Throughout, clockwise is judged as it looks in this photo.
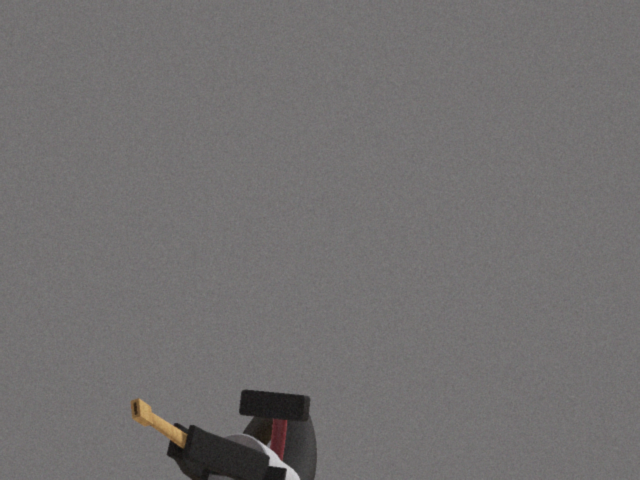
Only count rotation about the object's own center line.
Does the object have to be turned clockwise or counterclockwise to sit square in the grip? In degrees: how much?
clockwise, 23 degrees
